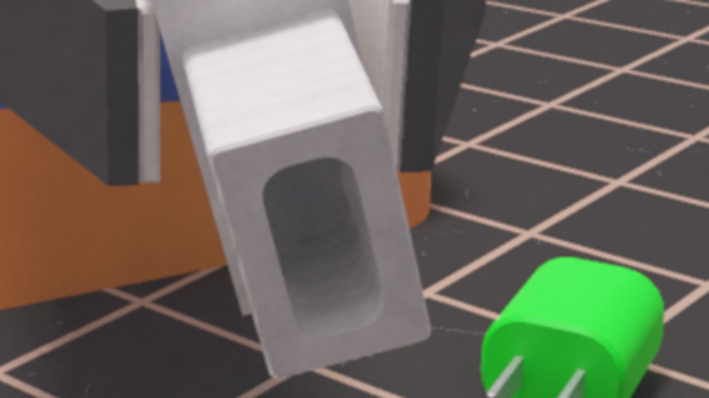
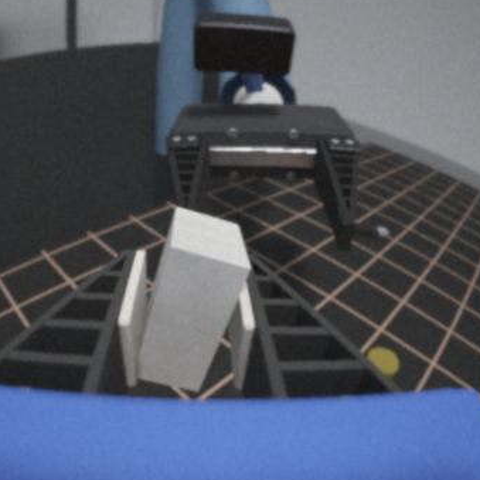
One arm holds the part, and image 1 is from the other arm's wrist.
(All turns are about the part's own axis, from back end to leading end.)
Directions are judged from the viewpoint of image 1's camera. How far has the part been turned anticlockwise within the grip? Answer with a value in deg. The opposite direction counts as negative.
+15

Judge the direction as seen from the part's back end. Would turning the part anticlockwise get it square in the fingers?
Yes
